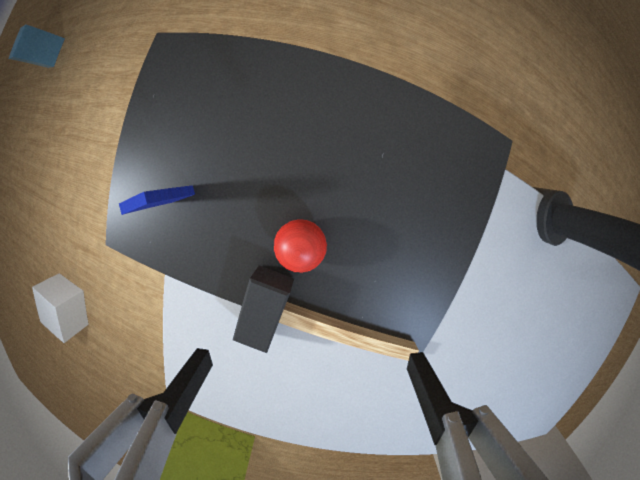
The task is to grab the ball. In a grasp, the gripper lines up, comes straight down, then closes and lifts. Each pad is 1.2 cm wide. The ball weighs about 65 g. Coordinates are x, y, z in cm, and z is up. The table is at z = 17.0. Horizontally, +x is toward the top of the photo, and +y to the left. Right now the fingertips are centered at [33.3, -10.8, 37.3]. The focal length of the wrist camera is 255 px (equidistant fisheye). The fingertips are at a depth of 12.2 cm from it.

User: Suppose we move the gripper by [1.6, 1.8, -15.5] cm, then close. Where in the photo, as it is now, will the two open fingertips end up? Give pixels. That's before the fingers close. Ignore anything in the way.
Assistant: [250, 250] and [350, 250]

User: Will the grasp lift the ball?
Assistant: No.

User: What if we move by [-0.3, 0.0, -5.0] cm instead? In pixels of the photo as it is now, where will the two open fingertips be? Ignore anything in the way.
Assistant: [237, 317] and [388, 318]

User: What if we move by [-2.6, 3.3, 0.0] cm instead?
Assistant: [175, 379] and [344, 396]

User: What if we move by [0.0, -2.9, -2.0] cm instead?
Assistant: [267, 341] and [442, 336]

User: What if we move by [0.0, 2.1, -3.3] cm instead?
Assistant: [201, 323] and [362, 329]

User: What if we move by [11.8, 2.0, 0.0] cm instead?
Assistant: [148, 136] and [386, 116]

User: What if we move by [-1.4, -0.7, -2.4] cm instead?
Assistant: [238, 352] and [404, 353]

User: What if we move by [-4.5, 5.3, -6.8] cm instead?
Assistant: [196, 341] and [314, 350]

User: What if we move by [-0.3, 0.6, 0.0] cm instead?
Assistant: [203, 360] and [396, 366]
